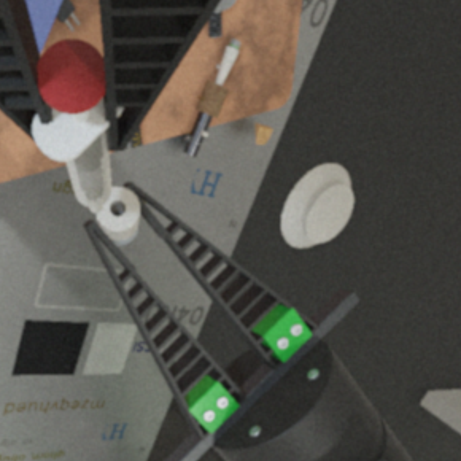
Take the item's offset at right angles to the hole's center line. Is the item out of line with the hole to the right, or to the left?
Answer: left
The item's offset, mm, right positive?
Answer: -6 mm
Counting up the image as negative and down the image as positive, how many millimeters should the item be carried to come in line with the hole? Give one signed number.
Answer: -6 mm
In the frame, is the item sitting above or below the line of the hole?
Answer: Below
